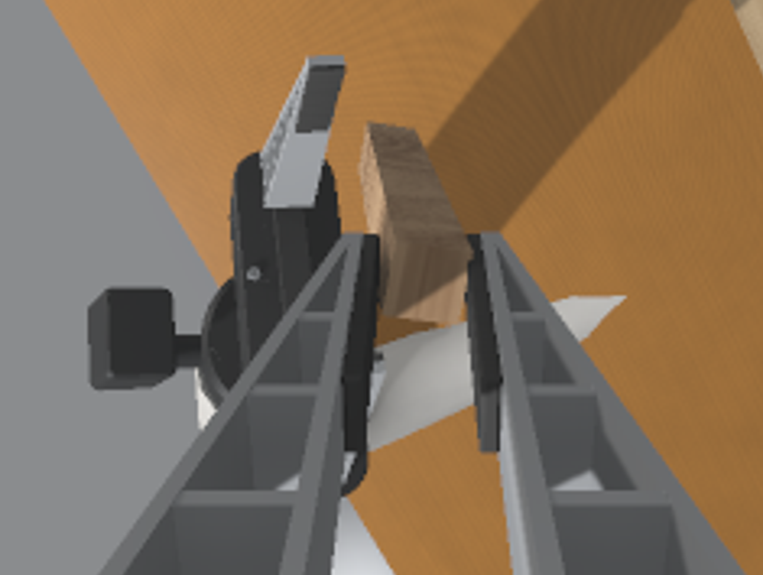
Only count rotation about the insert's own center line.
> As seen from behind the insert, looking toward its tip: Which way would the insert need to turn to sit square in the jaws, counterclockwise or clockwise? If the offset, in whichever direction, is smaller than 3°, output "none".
counterclockwise

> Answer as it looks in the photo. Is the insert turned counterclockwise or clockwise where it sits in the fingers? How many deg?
10° clockwise

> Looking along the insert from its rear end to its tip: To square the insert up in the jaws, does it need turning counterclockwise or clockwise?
counterclockwise
